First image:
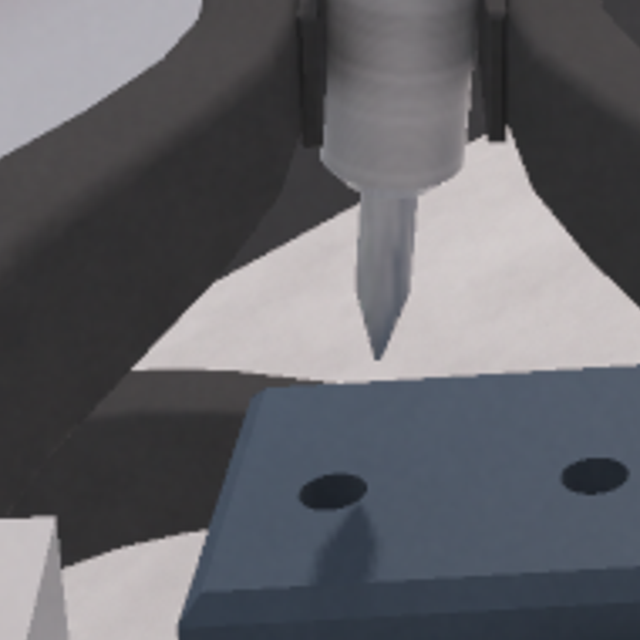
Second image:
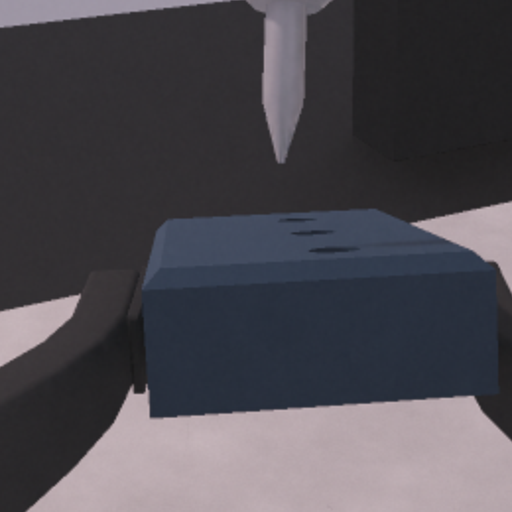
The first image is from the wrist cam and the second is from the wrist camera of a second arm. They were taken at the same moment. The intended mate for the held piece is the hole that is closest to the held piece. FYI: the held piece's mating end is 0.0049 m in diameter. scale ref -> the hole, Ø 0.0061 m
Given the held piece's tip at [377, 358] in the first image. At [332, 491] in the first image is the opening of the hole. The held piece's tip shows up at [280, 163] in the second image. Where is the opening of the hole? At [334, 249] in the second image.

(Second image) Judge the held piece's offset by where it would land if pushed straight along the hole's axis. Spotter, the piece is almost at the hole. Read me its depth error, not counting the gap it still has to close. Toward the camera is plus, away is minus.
-4.1 mm

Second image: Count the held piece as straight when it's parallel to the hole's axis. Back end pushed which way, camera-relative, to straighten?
Toward the camera.

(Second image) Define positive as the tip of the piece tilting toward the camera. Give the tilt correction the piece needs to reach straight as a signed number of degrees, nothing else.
-11

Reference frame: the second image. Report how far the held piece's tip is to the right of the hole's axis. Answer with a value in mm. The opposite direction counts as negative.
-5.8

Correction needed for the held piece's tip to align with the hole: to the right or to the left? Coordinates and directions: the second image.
Right
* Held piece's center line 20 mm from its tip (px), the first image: [391, 163]
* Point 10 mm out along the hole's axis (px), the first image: [318, 392]
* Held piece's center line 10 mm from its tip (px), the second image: [283, 79]
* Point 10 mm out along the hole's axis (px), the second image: [330, 163]
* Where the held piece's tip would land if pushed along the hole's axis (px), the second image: [285, 248]
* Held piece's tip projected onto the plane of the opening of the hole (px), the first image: [390, 457]

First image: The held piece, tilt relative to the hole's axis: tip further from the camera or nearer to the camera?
Further

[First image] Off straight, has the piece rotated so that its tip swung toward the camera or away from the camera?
Away from the camera

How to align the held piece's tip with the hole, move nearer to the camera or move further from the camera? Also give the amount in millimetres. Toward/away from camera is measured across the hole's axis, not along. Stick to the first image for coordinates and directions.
4.5 mm nearer
